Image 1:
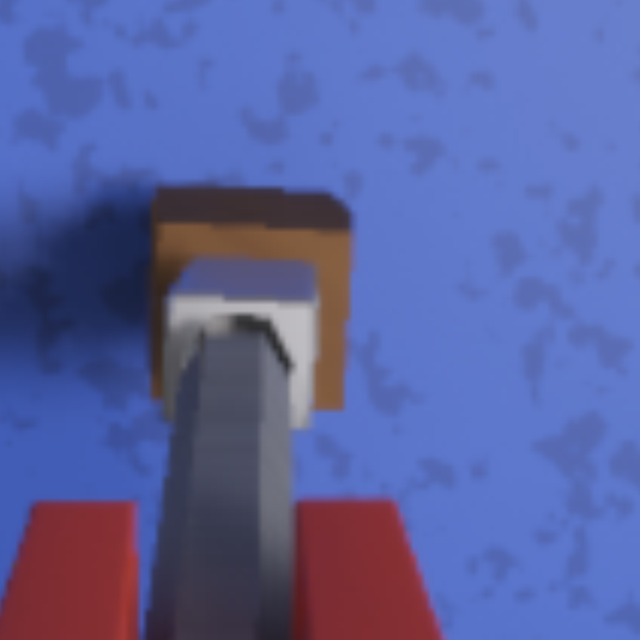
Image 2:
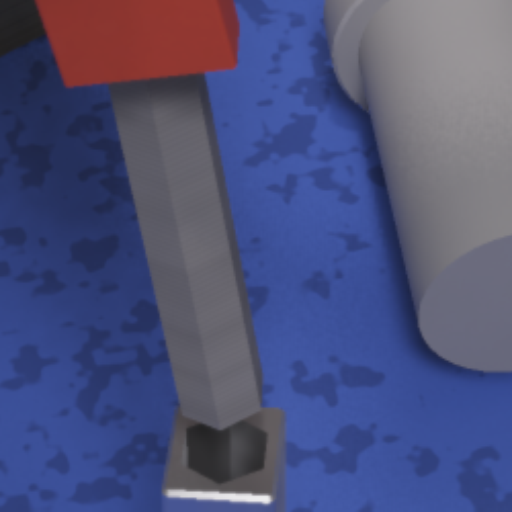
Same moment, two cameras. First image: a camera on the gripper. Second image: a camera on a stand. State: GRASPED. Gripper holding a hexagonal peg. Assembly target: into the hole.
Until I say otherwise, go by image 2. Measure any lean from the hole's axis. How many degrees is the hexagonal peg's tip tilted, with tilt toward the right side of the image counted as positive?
7°
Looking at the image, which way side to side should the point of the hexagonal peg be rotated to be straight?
Left
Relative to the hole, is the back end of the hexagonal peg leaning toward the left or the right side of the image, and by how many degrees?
Toward the left side, 7 degrees
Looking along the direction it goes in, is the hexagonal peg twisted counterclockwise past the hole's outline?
Yes.
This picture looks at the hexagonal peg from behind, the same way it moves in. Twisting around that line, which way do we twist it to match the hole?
Clockwise.
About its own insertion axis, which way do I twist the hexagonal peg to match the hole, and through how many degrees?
Clockwise, through 3 degrees.
